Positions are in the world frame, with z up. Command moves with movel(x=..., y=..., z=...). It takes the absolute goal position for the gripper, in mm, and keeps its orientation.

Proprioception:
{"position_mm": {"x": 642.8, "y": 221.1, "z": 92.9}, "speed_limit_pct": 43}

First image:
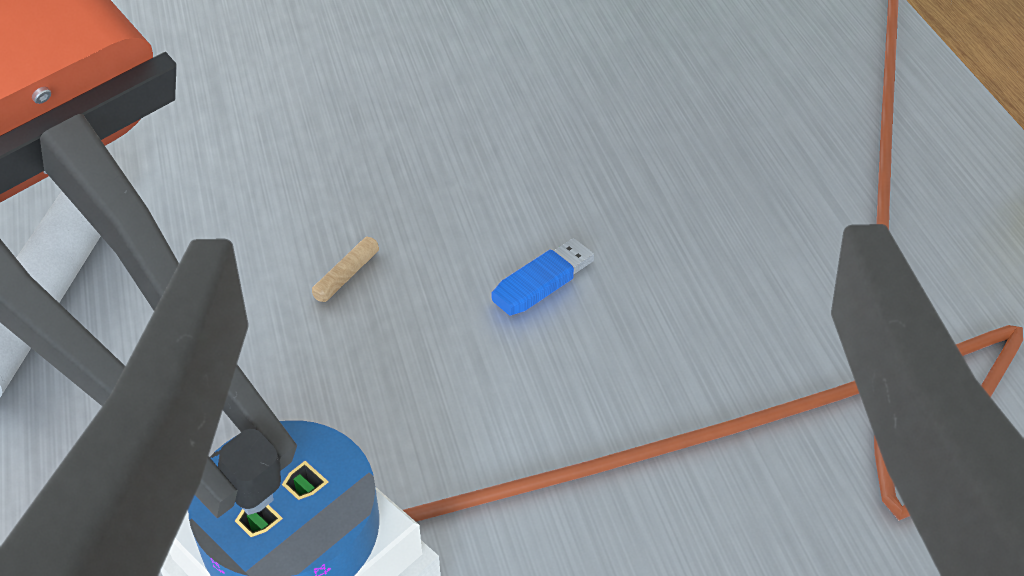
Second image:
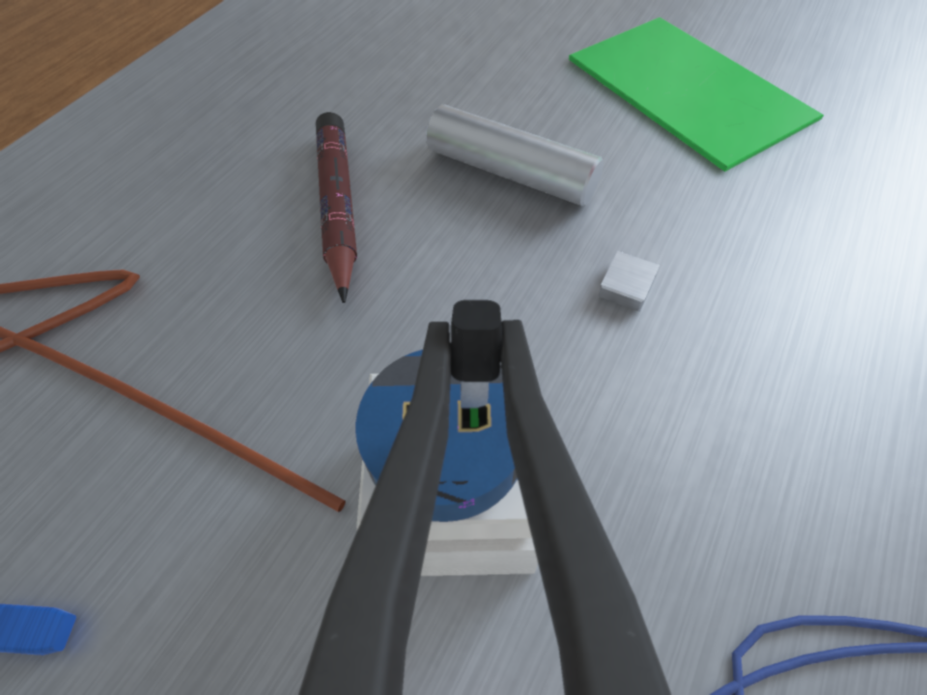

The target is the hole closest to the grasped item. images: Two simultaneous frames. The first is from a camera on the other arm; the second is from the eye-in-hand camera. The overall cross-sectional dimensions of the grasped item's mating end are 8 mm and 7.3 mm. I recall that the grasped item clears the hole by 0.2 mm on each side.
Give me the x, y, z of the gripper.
{"x": 642.8, "y": 221.1, "z": 92.9}
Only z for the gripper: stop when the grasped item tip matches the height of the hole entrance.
movel(x=642.8, y=221.1, z=82.9)
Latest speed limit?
43%
